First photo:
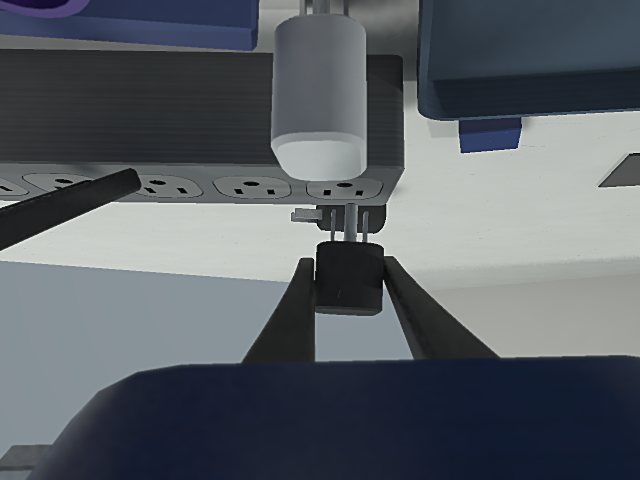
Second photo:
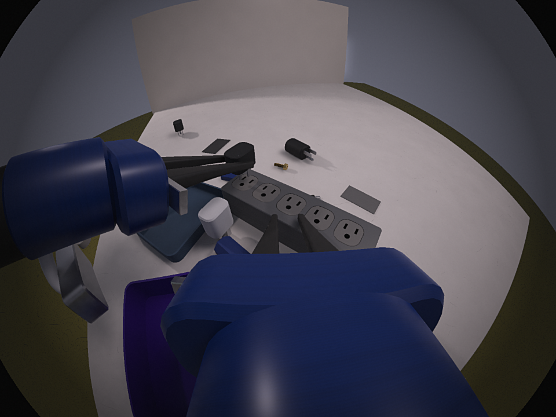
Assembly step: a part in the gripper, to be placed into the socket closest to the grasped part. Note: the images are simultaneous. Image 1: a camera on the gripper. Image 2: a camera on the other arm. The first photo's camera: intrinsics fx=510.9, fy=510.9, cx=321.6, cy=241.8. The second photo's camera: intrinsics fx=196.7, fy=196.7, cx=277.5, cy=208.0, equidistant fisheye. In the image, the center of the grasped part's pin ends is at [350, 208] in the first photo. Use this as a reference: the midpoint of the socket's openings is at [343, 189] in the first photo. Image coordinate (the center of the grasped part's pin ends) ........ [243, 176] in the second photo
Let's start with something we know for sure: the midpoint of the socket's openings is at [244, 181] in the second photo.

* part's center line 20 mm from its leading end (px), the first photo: [348, 259]
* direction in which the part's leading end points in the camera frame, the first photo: [0.05, -0.98, 0.20]
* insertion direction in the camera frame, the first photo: [0.01, -0.98, 0.17]
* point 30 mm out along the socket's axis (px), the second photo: [241, 162]
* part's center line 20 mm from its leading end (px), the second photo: [241, 163]
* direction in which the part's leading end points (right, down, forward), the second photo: [0.01, 0.65, 0.76]
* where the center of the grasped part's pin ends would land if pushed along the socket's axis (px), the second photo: [244, 180]
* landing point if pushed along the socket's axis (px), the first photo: [350, 190]
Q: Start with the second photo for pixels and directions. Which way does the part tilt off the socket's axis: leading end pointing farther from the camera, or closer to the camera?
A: farther
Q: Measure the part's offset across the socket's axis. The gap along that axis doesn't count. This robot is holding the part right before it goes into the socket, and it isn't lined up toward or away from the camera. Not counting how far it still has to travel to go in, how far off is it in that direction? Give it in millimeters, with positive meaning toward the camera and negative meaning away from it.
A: -2.8 mm
